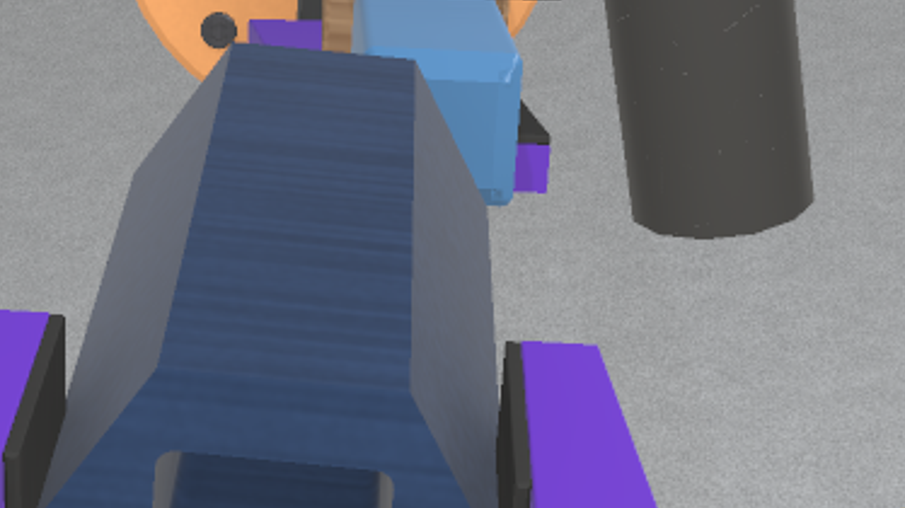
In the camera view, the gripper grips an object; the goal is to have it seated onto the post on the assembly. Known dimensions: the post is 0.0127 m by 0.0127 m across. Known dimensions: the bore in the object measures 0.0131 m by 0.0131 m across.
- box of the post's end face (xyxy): [370, 65, 511, 200]
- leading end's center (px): [311, 188]

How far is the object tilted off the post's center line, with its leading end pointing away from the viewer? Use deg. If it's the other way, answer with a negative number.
-11

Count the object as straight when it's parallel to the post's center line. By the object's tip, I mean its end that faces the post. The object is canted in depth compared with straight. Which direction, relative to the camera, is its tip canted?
Toward the camera
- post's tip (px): [440, 133]
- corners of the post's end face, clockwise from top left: [377, 65], [511, 72], [501, 200], [370, 194]

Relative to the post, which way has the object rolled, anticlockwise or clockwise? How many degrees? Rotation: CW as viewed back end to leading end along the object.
2° clockwise

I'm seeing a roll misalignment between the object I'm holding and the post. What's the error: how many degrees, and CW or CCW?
2° CW

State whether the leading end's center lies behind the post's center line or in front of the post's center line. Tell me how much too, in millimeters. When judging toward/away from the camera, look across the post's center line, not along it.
1.9 mm behind

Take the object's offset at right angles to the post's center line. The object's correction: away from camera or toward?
Toward the camera.
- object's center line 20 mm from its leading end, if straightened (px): [309, 274]
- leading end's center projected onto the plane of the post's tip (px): [311, 170]
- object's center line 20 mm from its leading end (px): [294, 327]
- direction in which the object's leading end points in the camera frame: [0.03, -0.40, 0.92]

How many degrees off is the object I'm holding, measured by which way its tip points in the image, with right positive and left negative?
4°

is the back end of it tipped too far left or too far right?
left
